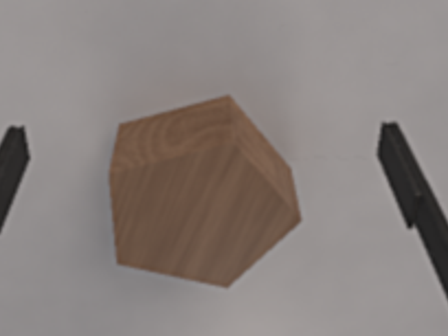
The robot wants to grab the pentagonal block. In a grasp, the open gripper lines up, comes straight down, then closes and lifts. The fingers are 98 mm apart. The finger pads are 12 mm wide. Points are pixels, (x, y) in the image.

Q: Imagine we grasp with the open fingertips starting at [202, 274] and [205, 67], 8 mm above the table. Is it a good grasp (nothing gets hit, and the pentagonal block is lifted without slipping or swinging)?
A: Yes.
